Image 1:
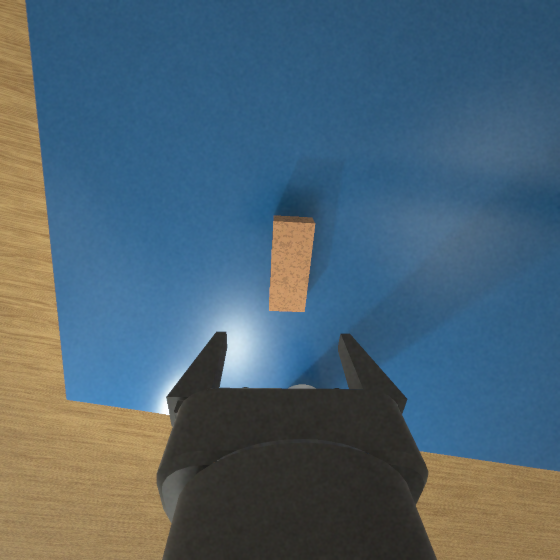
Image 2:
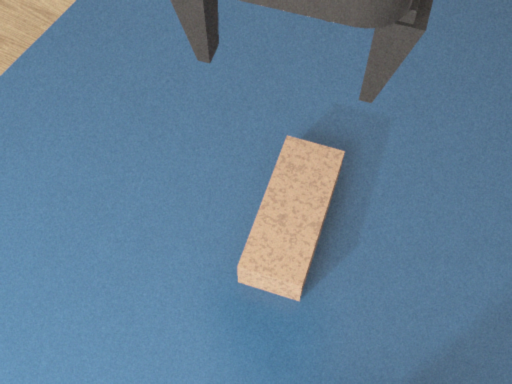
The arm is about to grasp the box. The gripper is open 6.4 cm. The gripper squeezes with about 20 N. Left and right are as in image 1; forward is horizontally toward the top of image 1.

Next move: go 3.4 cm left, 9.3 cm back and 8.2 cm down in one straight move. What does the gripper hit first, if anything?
Nothing
